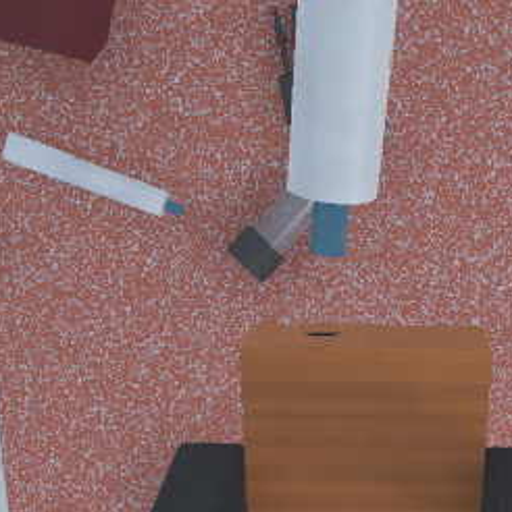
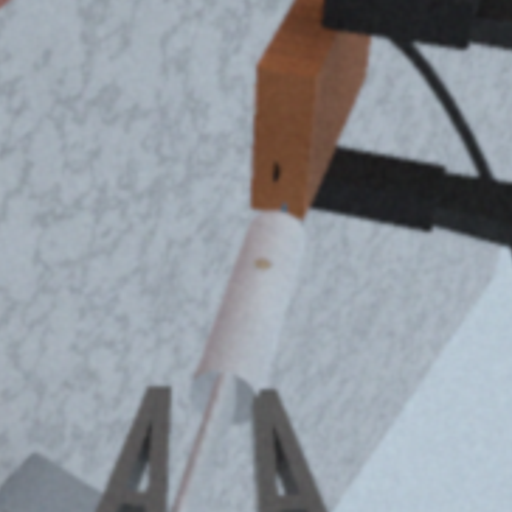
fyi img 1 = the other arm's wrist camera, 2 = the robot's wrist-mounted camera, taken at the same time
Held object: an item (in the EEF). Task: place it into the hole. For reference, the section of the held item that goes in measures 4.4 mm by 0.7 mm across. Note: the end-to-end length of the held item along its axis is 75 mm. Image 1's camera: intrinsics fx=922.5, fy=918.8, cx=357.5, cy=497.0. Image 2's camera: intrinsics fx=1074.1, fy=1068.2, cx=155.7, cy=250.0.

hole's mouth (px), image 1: (321,334)
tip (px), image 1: (327,255)
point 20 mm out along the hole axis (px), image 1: (320,176)
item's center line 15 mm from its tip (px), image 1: (337,126)
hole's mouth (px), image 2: (276,172)
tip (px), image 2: (284,211)
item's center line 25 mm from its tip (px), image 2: (255,299)
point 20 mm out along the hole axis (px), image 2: (243,240)
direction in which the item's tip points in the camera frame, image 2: [0.27, -0.58, 0.77]
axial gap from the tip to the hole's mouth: 11.4 mm
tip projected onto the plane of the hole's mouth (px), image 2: (301,173)
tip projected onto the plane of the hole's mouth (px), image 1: (327,345)
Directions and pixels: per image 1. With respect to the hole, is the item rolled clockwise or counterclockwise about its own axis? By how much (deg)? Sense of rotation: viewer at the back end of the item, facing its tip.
Hard to tell from this view: somewhere between 27 deg clockwise and 1 deg counterclockwise. I'd look again from closer, or from another side.
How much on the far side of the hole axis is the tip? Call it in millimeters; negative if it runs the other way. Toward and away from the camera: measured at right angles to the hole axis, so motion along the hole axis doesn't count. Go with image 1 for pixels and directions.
-4.8
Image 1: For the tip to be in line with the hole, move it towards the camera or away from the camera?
away
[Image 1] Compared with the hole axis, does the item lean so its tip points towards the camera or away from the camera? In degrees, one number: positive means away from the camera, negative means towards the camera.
6
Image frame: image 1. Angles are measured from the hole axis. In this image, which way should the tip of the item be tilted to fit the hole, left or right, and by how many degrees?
Right, 5 degrees
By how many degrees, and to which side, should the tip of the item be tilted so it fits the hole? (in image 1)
5° to the right
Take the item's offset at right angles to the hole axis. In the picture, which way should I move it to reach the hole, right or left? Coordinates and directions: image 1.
left
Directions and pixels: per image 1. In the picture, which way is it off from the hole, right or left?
right
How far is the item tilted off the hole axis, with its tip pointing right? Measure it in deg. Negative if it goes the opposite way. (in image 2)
-4
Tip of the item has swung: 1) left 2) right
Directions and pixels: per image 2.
1
